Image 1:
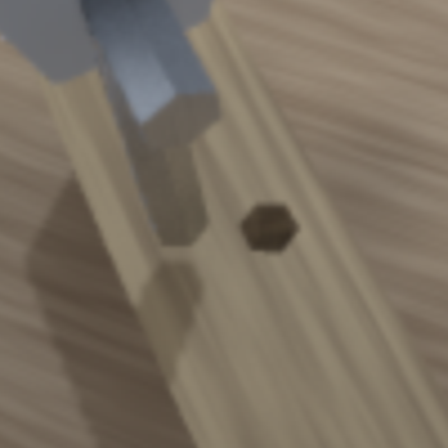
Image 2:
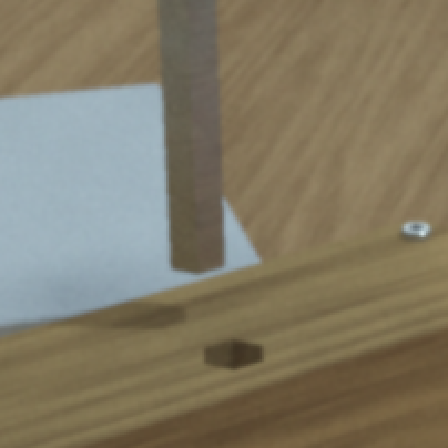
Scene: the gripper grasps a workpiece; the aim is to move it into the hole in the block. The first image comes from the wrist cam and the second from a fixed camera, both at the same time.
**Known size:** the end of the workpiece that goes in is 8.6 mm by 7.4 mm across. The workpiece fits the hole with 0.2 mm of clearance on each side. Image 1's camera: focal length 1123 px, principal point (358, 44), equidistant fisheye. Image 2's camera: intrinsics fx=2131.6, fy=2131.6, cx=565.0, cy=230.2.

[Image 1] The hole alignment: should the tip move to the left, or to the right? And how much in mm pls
right, 12.2 mm

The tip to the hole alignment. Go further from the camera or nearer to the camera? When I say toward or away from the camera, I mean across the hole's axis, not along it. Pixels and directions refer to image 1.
further

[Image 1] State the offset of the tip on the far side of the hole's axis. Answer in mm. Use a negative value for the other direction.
-0.7

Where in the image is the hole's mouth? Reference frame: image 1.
(269, 227)

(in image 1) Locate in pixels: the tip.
(179, 223)

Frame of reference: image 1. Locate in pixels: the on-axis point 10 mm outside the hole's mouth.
(264, 195)

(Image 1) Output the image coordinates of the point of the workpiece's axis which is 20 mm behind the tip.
(157, 150)

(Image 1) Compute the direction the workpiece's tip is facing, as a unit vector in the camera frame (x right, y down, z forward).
[0.00, 0.59, 0.81]

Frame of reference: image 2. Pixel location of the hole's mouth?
(233, 354)

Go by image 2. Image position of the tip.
(197, 263)

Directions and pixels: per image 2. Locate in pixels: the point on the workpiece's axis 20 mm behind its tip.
(192, 128)

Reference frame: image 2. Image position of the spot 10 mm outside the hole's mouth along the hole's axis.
(231, 287)

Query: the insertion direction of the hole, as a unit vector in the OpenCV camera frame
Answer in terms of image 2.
[-0.03, 0.91, 0.41]

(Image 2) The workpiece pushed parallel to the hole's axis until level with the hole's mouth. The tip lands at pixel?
(199, 318)

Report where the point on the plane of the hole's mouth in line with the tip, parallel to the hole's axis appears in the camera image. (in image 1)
(187, 249)

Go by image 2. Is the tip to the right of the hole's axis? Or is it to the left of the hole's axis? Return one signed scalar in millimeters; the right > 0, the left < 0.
-4.3
